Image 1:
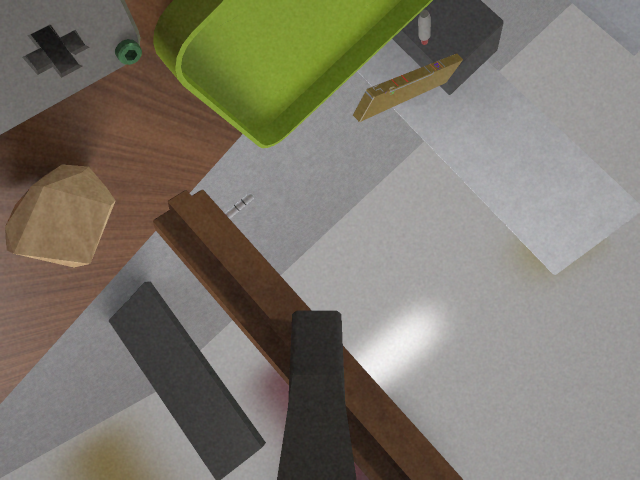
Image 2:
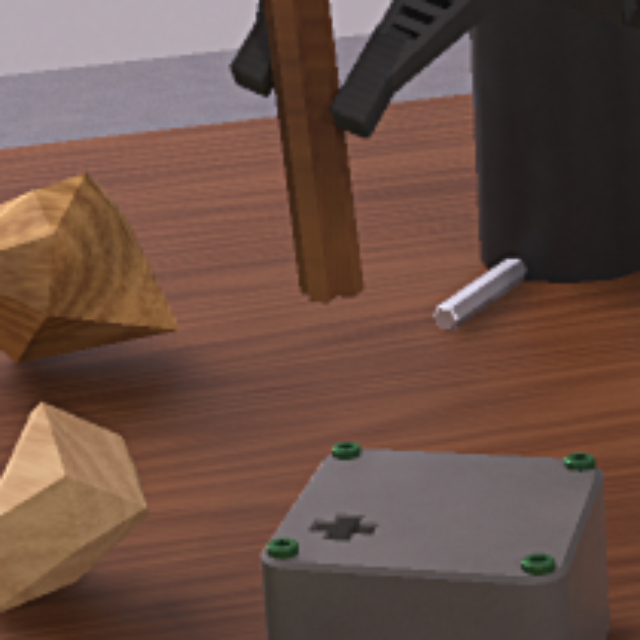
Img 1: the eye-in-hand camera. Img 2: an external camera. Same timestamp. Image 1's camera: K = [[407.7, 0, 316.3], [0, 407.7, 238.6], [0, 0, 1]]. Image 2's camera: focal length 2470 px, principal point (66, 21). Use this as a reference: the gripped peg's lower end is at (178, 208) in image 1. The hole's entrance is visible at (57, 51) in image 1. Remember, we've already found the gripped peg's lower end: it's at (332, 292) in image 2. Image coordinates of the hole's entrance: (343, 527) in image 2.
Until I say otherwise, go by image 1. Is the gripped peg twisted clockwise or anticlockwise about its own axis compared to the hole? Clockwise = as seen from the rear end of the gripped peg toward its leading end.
Clockwise

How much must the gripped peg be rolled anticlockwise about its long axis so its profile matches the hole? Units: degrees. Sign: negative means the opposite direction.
11

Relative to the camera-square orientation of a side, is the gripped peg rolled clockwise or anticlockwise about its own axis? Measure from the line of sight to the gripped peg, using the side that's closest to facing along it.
Clockwise

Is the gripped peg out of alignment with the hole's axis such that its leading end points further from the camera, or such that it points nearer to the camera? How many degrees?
Nearer, 2 degrees

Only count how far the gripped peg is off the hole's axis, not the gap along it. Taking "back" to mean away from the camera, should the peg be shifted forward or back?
back

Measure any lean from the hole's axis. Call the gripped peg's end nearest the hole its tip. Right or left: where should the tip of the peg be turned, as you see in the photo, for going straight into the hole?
right

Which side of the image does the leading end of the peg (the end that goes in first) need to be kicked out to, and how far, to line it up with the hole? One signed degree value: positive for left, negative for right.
-4°
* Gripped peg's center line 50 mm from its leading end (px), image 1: (331, 383)
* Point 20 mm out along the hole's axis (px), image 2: (338, 439)
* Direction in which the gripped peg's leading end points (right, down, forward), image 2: [0.14, 0.97, 0.22]
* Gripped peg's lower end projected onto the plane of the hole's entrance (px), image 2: (347, 527)
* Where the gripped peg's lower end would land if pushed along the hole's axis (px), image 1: (56, 49)
